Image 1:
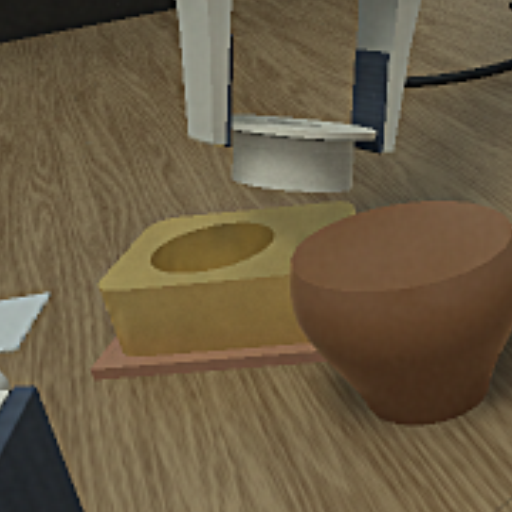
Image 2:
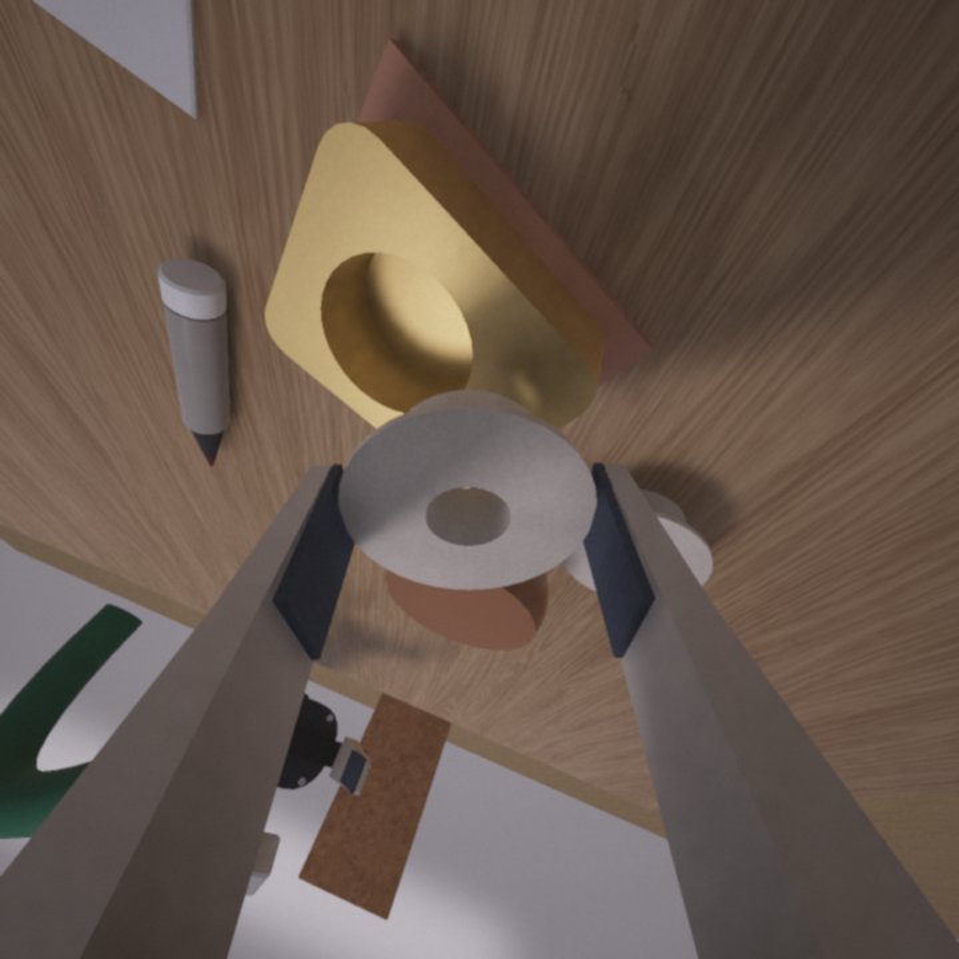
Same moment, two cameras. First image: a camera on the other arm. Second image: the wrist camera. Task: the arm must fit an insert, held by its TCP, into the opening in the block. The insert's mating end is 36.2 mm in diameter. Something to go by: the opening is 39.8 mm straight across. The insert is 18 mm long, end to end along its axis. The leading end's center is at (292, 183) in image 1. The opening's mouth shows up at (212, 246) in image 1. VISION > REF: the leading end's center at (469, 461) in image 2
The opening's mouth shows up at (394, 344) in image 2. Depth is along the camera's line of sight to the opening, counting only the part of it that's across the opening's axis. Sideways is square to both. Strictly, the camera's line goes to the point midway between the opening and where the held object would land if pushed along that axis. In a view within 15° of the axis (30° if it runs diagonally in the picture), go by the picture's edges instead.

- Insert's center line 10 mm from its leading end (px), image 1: (294, 149)
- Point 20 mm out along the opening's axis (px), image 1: (195, 186)
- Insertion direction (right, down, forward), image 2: [0.31, -0.66, 0.69]
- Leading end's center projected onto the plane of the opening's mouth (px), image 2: (490, 420)
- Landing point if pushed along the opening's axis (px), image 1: (304, 234)

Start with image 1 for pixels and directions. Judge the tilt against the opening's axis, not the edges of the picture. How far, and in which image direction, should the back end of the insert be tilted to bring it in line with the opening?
16° to the left

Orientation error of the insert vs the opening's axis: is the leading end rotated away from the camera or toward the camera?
Toward

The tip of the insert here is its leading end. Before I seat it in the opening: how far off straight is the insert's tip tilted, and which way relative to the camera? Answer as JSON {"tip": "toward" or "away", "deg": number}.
{"tip": "toward", "deg": 9}
